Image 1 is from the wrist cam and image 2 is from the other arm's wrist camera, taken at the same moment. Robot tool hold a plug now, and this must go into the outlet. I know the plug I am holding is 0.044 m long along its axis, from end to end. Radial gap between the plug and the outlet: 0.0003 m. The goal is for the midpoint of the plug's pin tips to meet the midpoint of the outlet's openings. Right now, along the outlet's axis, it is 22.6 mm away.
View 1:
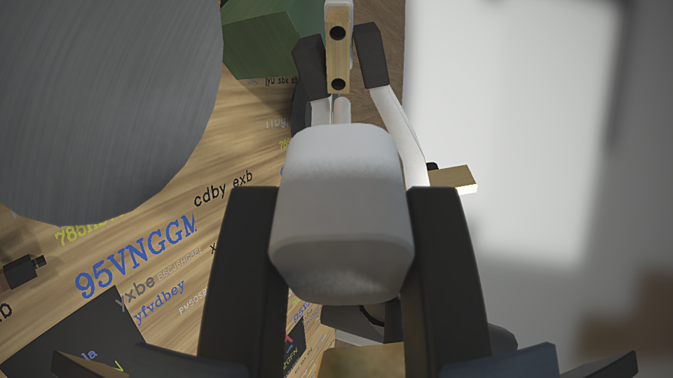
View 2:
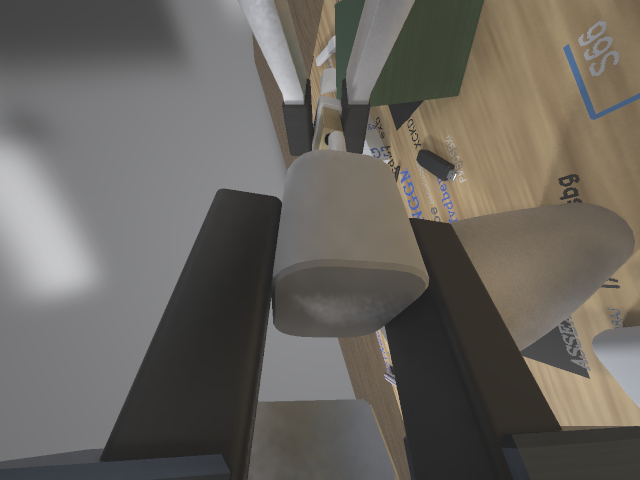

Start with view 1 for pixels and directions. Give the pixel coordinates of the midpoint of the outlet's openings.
(338, 59)
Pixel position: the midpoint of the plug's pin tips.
(344, 130)
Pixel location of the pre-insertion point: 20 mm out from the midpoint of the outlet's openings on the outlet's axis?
(336, 92)
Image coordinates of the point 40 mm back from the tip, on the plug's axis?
(344, 261)
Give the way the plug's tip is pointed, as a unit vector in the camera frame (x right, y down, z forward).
[0.00, -0.77, 0.63]
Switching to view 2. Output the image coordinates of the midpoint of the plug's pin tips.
(329, 168)
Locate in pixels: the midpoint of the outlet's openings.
(325, 162)
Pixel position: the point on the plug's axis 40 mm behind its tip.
(337, 291)
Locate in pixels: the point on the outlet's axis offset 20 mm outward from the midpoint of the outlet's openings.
(327, 193)
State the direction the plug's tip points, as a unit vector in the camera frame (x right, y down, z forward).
[-0.03, -0.80, 0.60]
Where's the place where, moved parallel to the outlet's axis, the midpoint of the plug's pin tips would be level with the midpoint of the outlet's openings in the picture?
(327, 133)
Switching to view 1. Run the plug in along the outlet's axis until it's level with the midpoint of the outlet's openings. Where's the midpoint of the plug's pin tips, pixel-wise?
(344, 88)
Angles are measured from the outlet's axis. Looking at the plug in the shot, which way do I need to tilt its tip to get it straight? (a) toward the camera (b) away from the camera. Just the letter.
a
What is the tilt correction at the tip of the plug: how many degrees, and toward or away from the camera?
2° toward the camera
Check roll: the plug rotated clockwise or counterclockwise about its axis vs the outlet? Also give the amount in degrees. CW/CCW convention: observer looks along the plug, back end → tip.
counterclockwise, 4°
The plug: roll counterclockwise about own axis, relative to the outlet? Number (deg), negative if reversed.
4
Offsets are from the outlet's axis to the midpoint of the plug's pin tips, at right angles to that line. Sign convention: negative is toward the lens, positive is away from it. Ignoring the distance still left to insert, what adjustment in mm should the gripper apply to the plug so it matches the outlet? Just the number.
-11.2
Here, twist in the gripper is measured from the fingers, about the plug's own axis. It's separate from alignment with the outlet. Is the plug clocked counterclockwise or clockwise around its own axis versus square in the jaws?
counterclockwise
